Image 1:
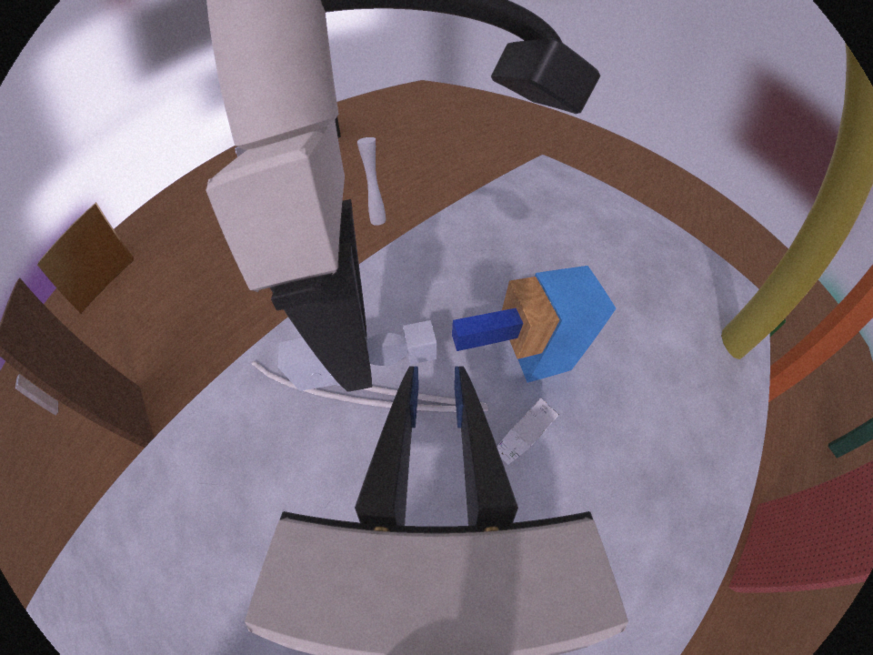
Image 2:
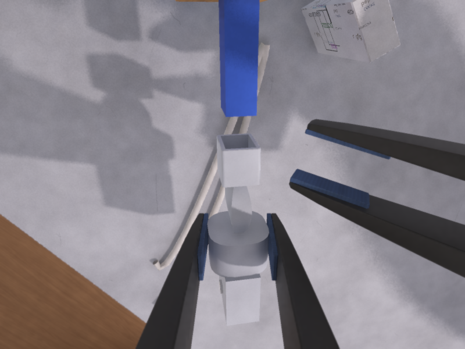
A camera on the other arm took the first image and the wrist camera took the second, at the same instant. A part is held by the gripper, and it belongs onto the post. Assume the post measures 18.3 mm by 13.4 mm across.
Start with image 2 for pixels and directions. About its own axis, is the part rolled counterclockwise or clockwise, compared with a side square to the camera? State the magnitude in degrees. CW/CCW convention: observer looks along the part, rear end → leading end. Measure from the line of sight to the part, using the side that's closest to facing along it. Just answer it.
clockwise, 9°

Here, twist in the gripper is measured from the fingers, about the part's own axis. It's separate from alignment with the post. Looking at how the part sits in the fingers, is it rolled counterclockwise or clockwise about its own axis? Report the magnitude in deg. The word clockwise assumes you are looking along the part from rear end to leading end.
clockwise, 9°

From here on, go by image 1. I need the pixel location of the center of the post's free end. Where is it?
(454, 336)

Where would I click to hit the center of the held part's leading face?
(433, 340)

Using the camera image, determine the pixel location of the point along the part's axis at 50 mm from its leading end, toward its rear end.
(359, 354)

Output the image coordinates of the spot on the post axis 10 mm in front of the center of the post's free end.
(440, 338)

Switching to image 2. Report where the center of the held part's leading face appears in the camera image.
(237, 141)

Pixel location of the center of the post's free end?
(237, 111)

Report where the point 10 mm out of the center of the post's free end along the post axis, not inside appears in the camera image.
(237, 132)

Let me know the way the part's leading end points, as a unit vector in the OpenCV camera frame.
[0.00, -0.91, -0.42]

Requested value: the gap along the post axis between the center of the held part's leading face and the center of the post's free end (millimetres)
14.4 mm

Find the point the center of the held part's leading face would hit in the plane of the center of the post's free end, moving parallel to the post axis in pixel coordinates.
(237, 111)

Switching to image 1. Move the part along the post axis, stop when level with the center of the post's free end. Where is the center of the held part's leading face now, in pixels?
(454, 335)
